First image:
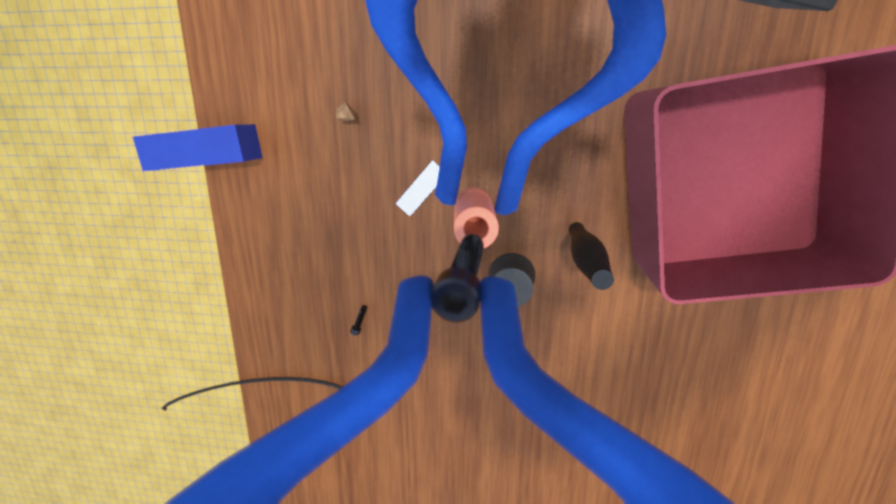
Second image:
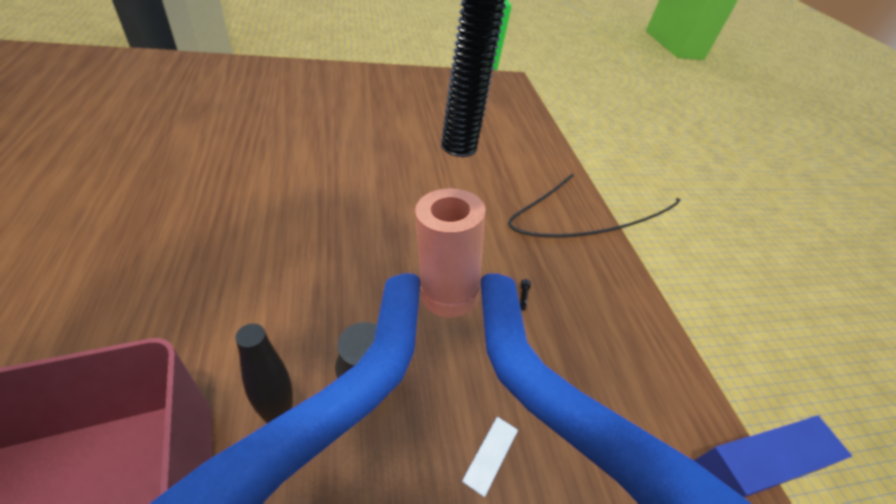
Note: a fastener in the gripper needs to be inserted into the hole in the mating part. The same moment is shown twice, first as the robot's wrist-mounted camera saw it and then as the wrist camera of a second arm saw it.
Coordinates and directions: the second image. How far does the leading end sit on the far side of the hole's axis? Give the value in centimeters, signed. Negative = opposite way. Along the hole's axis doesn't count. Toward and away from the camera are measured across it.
0.05
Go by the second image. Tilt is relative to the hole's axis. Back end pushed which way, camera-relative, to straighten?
Toward the camera.
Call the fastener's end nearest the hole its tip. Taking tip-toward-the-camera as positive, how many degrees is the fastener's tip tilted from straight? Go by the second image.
2 degrees
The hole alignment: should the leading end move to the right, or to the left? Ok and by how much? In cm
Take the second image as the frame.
left, 0.13 cm
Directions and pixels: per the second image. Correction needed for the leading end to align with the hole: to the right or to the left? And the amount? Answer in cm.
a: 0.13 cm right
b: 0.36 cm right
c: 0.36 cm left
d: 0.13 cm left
d
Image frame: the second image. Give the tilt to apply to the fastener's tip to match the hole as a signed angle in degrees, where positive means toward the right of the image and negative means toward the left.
+8°
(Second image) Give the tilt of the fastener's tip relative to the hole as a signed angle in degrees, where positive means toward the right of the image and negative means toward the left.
-8°
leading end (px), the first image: (472, 244)
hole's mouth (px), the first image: (476, 228)
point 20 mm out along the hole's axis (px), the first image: (479, 256)
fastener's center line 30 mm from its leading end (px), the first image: (454, 300)
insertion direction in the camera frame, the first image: [0.02, -0.37, 0.93]
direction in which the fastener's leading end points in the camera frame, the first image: [0.16, -0.37, 0.92]
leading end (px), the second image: (458, 148)
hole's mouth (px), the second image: (450, 209)
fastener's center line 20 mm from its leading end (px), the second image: (482, 8)
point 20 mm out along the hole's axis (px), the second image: (450, 99)
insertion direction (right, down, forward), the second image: [0.00, 0.72, 0.70]
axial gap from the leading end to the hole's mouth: 1.18 cm
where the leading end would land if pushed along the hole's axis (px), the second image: (457, 207)
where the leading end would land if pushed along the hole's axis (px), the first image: (471, 229)
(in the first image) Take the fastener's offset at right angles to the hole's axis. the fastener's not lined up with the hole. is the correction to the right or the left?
to the right
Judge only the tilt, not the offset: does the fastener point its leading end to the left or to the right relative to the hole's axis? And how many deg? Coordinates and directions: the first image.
right, 8 deg
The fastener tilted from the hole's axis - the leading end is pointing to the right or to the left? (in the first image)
right
